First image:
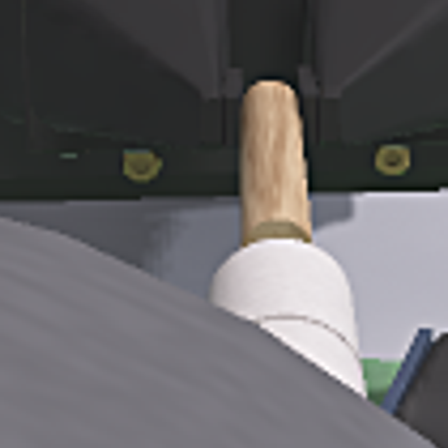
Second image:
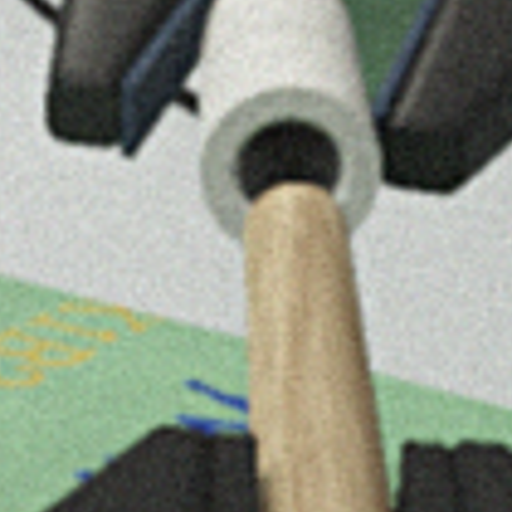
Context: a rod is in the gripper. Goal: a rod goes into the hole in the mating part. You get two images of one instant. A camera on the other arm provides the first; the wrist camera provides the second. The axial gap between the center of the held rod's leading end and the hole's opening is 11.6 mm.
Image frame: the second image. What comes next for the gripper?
It's lined up and straight, so guide it straight in.
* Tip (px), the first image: [277, 252]
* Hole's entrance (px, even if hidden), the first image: [279, 306]
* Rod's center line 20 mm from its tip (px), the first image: [273, 177]
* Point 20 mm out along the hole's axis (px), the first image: [275, 219]
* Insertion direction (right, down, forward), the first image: [0.22, 0.28, -0.94]
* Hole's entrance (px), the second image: [290, 173]
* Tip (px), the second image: [296, 235]
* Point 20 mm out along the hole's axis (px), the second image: [300, 286]
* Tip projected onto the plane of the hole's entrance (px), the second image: [290, 173]
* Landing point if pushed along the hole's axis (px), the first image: [279, 306]
